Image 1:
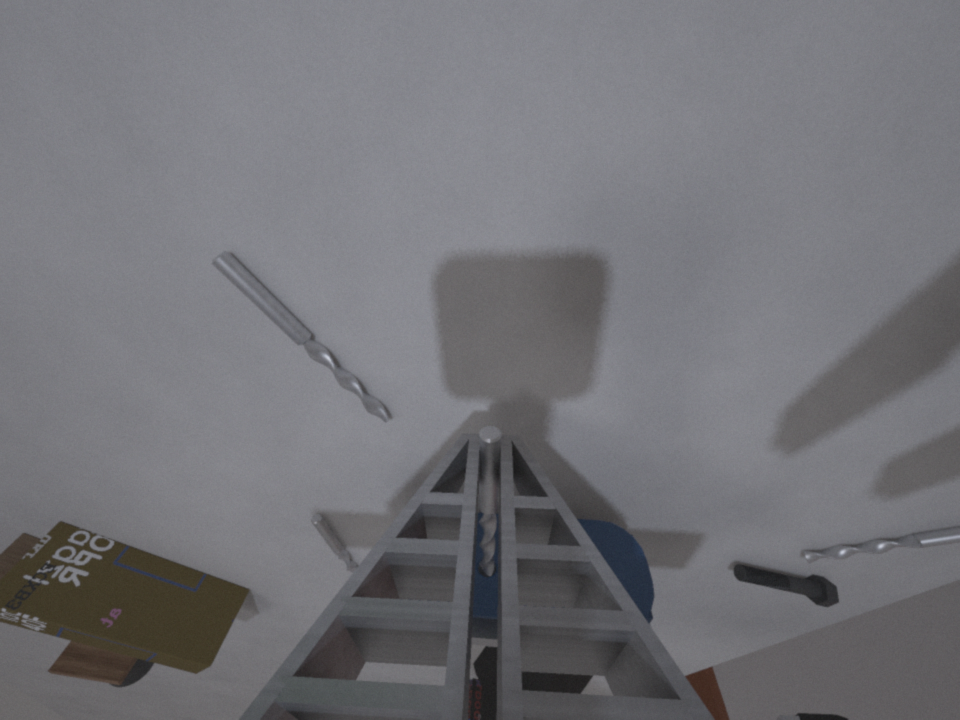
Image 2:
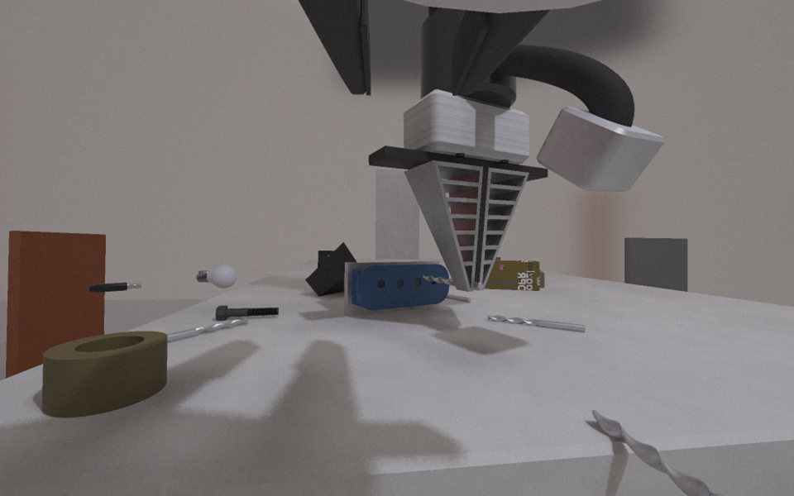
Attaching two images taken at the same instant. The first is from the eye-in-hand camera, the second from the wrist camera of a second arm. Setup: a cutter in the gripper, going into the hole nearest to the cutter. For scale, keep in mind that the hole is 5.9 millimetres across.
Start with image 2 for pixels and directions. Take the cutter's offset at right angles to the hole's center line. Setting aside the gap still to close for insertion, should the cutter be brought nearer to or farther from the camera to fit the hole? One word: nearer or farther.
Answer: farther

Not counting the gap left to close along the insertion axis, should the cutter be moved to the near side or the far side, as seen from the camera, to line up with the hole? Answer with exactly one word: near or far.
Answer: far

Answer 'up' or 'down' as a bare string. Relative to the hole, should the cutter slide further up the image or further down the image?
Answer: down
